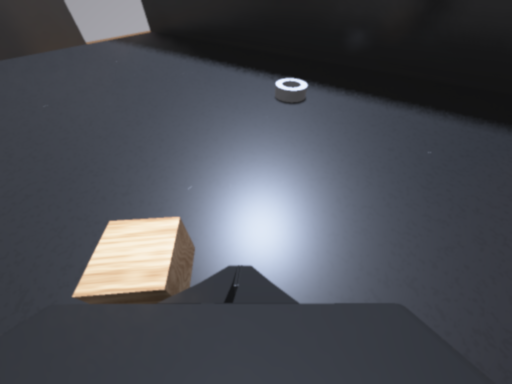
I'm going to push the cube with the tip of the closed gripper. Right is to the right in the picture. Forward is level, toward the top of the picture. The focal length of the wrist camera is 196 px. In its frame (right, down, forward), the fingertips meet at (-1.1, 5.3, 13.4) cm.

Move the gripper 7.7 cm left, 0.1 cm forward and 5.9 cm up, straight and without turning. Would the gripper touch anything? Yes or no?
Yes

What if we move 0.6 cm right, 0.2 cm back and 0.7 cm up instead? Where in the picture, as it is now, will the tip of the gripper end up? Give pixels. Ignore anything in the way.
(248, 268)
